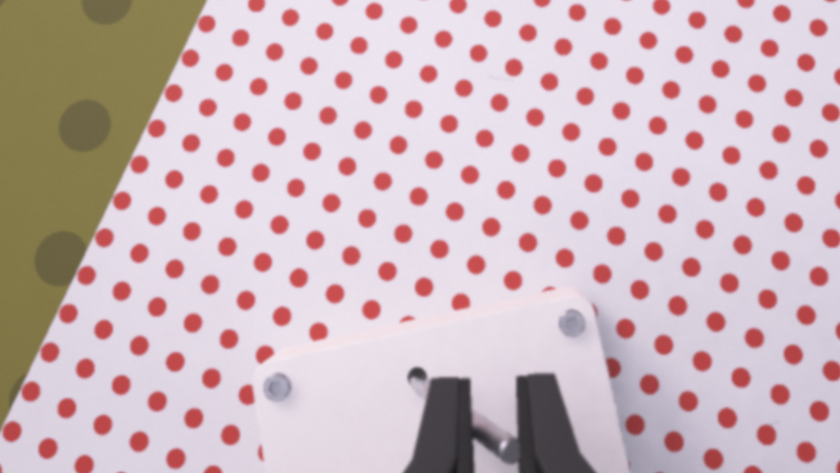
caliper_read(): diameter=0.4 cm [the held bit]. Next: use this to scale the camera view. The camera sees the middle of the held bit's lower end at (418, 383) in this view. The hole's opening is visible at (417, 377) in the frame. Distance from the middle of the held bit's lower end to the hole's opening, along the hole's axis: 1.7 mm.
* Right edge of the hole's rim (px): (427, 377)
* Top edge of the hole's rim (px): (417, 366)
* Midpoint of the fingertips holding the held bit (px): (494, 421)
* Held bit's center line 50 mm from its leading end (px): (507, 448)
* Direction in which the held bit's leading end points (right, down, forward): [-0.36, 0.18, 0.92]
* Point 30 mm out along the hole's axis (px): (400, 416)
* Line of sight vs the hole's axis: 14°
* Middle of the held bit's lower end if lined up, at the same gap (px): (416, 379)
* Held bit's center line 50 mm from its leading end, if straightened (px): (386, 461)
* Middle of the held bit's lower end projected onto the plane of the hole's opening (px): (419, 381)

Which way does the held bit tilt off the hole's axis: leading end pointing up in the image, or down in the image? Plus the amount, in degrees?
Down, 1°

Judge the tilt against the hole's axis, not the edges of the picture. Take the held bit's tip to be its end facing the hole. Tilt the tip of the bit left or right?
Right

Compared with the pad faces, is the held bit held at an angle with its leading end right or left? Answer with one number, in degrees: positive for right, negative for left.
-21

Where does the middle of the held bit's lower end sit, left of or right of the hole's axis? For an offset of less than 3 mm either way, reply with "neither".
neither
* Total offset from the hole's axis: 1 mm
